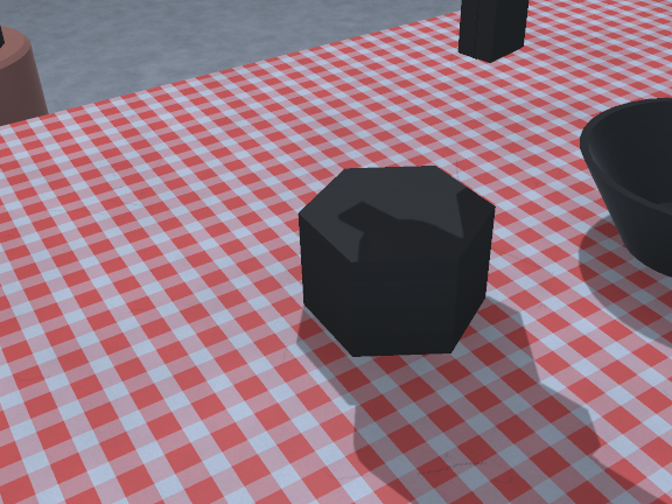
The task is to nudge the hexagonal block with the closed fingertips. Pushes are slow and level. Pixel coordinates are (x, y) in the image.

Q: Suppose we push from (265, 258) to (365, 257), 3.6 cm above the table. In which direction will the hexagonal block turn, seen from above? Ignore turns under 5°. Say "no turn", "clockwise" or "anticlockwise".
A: anticlockwise
